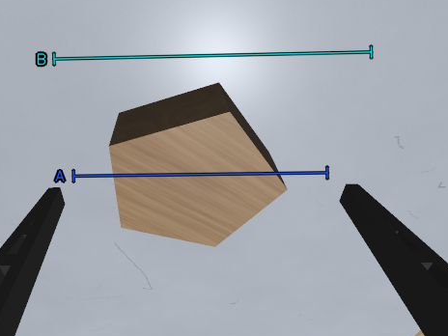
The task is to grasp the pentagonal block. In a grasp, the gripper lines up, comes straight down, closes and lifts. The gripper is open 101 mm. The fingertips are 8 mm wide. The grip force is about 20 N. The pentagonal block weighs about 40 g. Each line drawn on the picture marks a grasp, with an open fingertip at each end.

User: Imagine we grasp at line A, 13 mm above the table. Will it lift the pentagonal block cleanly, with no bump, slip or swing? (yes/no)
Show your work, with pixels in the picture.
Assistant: Open fingertips: (73, 176) and (327, 172)
Way in: clear.
The fingers overlap it by 9 mm from their tips.
Width at the pads: 63 mm
Once gripped, the pads press on it head-on.
Weight: about 40 g
Center of mass: (190, 170), 3 mm horizontally from the middle of where it's gripped
The pads can hold that.
Answer: yes
